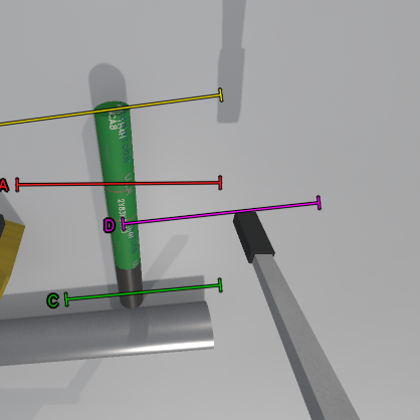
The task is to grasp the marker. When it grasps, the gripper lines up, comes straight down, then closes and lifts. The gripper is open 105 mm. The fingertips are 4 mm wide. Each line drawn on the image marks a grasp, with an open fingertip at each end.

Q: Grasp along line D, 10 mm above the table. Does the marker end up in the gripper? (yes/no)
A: no
